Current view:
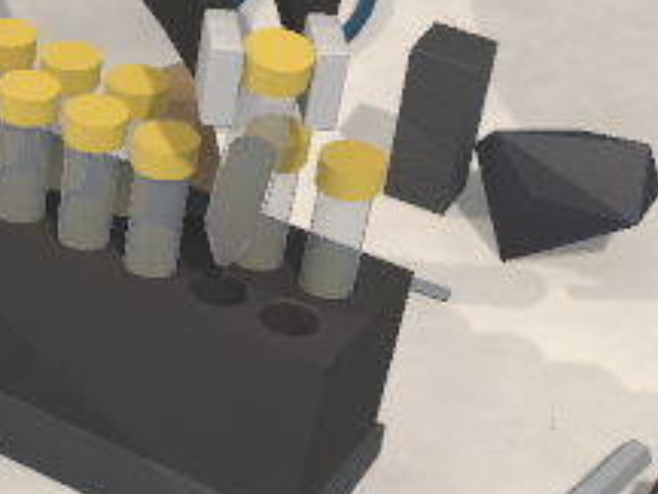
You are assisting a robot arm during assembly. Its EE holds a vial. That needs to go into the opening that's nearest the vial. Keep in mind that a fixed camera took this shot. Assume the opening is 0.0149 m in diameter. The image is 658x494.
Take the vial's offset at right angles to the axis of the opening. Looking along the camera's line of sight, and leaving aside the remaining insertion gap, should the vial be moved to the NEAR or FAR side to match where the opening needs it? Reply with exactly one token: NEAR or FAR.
NEAR
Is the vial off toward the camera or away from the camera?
away from the camera
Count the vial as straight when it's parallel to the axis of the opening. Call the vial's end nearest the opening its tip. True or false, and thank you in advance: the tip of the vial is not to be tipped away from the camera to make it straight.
True
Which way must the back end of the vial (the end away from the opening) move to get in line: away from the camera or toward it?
Away from the camera
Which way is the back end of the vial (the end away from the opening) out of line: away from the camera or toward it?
Toward it
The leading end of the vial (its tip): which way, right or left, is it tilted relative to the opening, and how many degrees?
Left, 4°
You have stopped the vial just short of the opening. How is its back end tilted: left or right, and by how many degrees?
Right, 4°
